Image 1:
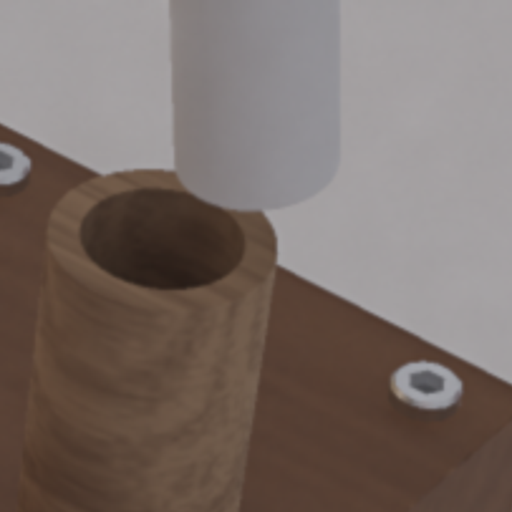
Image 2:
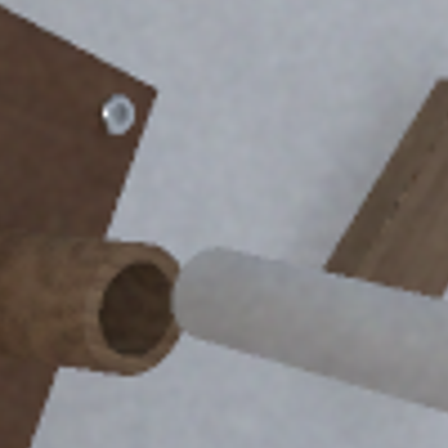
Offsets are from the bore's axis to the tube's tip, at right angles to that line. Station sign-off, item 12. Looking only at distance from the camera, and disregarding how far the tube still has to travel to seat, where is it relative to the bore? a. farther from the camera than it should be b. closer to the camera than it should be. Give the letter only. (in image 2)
a

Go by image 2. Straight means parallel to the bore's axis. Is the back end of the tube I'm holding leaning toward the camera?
Yes.

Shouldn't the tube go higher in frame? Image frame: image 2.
No

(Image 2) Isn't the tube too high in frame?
Yes

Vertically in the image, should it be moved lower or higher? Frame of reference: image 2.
Lower

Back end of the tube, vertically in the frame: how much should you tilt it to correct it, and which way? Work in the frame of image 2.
5°, up

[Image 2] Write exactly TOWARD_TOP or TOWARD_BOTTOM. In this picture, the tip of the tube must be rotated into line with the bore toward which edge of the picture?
TOWARD_BOTTOM

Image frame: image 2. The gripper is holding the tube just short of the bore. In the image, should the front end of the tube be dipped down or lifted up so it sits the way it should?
down
